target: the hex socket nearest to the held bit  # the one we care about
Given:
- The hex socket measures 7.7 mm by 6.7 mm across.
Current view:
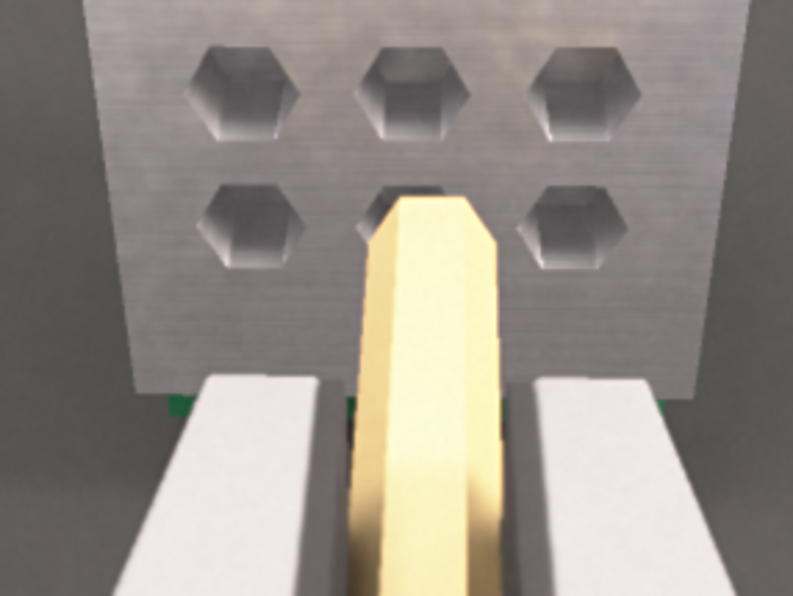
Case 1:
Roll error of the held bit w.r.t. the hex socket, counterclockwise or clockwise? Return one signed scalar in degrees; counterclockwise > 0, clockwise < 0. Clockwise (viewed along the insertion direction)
0
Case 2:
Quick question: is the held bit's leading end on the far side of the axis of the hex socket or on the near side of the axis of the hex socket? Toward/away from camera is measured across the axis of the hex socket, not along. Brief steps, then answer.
Tip at (431, 238), hex socket at (412, 94)
Gap along the axis ≈ 13.8 mm
Pushed straight in, it lands at (432, 128)
Its miss has a component of 33.9 px to the far side
Scale that way ≈ 13.81 px/mm
Offset = 33.9 / 13.81 = 2.5 mm
So: far side
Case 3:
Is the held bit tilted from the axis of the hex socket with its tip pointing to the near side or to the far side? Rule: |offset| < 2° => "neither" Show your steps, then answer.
Tip at (431, 238)
20 mm back along its center line: (426, 482)
If it were straight, that would be at (431, 454)
The difference has a component of 29.2 px to the far side
At about 15.65 px/mm, that's 29.2 / 15.65 = 1.9 mm
Its rear end leans asin(1.9 / 20) = 5° that way, so its tip points to the near side
So: near side
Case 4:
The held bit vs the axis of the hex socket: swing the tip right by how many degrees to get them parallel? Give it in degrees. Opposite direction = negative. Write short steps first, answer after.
Tip at (431, 238)
20 mm back along its center line: (426, 482)
If it were straight, that would be at (431, 454)
The difference has a component of 4.1 px left
At about 20.44 px/mm, that's 4.1 / 20.44 = 0.2 mm
Its rear end leans asin(0.2 / 20) = 1° that way, so its tip points right
So: -1
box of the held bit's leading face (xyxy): [381, 199, 482, 275]
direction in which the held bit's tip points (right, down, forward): [0.04, -0.68, 0.74]
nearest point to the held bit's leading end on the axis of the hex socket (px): (409, 201)
